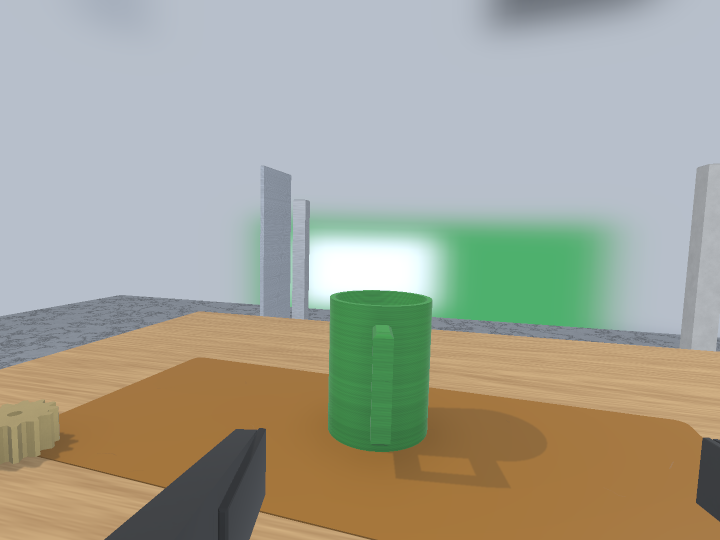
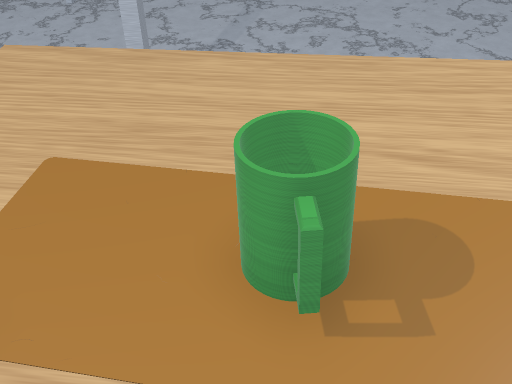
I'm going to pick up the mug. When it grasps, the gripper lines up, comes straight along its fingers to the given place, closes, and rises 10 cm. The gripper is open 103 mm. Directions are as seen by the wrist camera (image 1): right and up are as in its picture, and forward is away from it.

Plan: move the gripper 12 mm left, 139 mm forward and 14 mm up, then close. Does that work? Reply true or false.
false

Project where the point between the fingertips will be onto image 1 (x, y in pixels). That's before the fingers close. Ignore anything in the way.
[389, 326]

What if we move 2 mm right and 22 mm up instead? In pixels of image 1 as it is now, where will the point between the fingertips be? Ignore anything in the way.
[493, 371]

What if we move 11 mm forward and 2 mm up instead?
[470, 436]

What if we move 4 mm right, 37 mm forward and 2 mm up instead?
[463, 406]

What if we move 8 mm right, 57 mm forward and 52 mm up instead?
[458, 254]
